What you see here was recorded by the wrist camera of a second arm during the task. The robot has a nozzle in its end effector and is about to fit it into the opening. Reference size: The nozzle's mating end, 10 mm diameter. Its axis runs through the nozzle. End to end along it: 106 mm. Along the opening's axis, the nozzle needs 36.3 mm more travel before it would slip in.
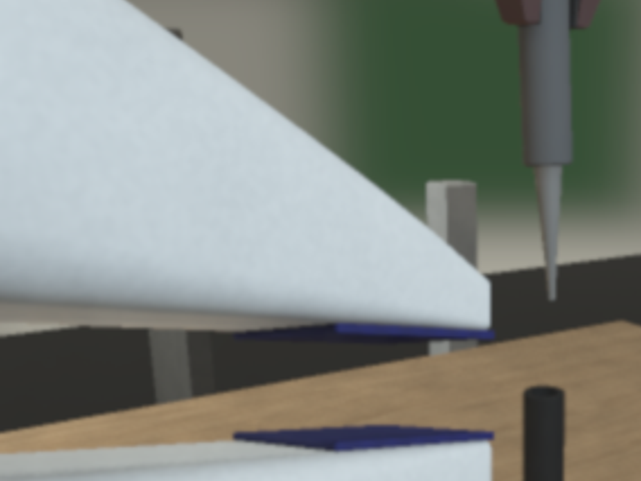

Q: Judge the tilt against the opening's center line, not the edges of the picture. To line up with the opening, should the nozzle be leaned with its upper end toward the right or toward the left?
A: Its upper end should be leaned toward the right.
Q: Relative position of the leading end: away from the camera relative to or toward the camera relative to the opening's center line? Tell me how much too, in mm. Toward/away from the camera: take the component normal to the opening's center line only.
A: Hard to tell from this view: somewhere between 11.0 mm toward and 0.0 mm. I'd look again from closer, or from another side.
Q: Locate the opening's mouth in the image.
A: [544, 391]
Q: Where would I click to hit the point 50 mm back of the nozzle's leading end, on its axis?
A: [547, 160]
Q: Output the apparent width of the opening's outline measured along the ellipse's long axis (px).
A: 28 px
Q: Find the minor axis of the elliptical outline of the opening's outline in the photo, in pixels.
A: 9 px
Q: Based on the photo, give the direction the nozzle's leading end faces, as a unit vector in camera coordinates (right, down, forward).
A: [0.05, 0.98, 0.22]
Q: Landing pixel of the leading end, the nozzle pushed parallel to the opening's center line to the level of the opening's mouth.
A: [550, 393]
